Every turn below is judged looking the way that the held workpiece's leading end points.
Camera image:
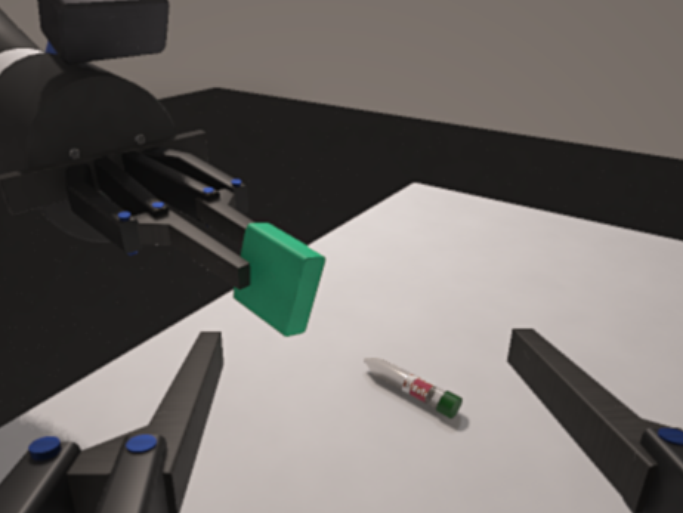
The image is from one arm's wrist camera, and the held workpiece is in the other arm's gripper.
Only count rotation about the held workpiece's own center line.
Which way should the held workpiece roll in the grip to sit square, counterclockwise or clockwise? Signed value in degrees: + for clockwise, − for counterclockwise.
+16.6
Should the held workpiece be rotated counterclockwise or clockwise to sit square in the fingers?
clockwise
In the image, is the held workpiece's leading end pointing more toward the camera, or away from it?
toward
